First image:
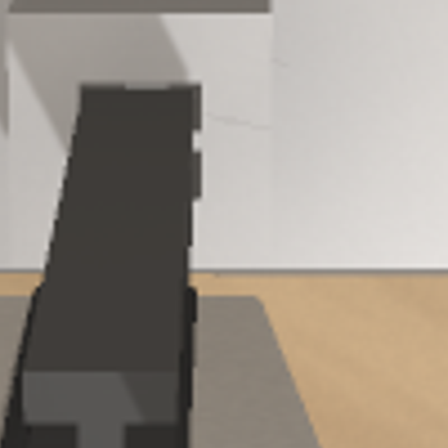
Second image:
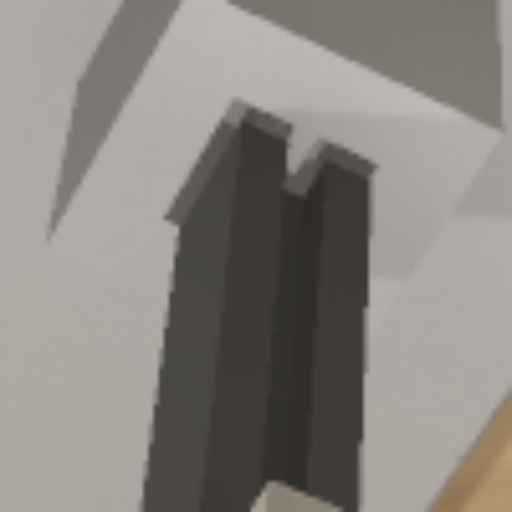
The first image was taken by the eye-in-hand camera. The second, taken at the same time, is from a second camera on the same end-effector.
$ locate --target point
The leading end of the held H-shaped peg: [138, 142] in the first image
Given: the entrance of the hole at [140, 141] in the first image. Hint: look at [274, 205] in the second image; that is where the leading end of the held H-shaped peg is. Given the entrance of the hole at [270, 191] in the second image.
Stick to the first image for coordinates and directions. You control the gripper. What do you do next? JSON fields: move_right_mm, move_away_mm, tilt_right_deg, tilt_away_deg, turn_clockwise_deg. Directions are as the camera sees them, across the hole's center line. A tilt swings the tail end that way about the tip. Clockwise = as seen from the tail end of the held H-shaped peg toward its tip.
{"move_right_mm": 0.1, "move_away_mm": 0.3, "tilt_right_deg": 0, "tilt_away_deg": 0, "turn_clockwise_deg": 0}
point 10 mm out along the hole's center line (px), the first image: [135, 184]
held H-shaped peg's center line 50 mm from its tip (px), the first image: [103, 420]
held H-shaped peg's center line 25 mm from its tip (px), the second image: [251, 473]
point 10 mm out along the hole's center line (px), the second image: [261, 289]
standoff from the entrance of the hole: 1.3 mm
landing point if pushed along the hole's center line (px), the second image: [275, 192]
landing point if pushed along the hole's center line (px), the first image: [139, 137]
